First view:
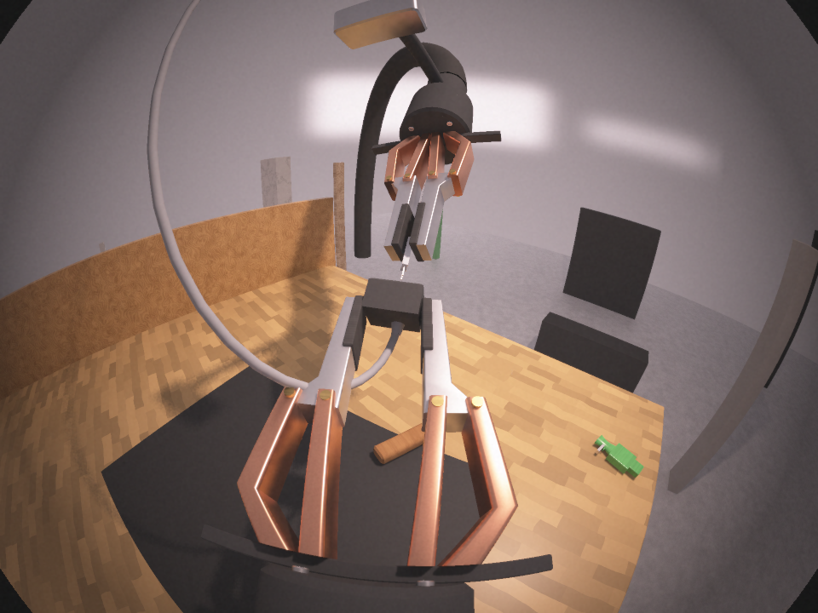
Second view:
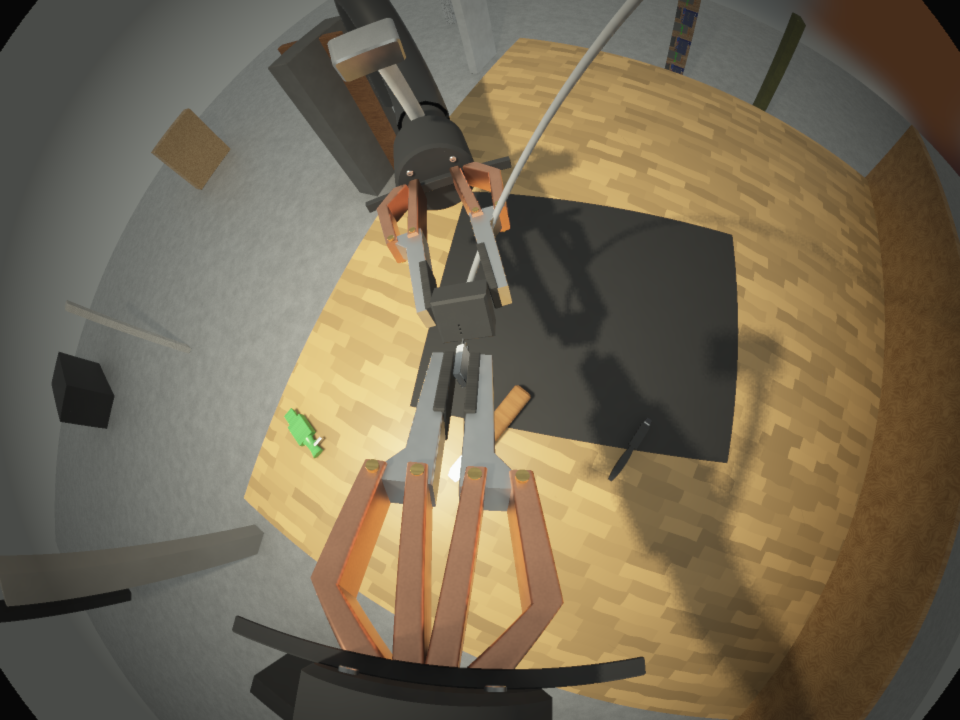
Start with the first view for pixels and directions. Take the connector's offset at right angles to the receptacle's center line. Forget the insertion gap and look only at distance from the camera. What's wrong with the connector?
Too far from the camera.

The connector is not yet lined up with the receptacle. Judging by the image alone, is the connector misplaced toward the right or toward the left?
Toward the left
